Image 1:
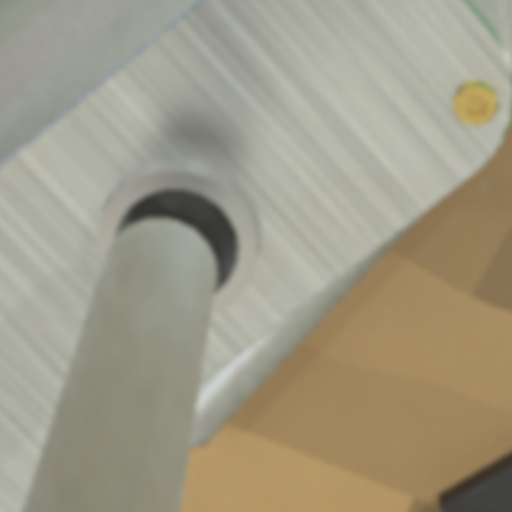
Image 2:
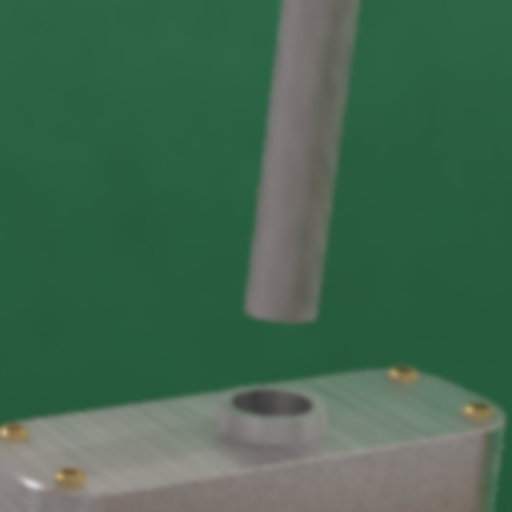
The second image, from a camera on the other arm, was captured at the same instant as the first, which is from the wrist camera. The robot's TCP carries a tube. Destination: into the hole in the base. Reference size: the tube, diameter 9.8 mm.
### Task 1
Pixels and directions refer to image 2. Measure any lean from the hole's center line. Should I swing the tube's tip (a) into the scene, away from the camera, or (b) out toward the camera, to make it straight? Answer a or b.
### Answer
a
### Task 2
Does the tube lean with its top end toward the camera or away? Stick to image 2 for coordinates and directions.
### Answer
away
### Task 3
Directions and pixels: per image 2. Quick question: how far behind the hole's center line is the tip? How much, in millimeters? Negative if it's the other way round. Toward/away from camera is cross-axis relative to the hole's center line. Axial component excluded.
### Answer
2.3
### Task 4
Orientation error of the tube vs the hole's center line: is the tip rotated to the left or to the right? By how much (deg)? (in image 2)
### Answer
3° left
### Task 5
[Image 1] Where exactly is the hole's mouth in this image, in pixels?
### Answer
[177, 247]
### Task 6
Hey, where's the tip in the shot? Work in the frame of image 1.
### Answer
[159, 272]
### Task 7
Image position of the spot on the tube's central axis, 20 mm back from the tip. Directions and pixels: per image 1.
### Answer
[141, 352]
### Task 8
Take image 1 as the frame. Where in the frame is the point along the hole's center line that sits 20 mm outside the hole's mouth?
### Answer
[151, 332]
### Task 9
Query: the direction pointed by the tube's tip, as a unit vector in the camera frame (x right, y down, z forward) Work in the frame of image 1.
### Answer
[-0.08, -0.31, 0.95]
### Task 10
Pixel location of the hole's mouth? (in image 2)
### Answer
[272, 403]
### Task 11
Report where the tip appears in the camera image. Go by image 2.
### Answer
[280, 313]
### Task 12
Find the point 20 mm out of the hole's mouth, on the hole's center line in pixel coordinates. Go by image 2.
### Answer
[282, 264]
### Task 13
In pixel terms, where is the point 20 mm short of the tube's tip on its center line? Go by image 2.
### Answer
[299, 168]
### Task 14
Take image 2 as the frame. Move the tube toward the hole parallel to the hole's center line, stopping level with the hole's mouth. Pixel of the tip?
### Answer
[273, 397]
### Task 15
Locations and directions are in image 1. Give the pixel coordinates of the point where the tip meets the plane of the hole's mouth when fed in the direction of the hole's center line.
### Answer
[175, 223]
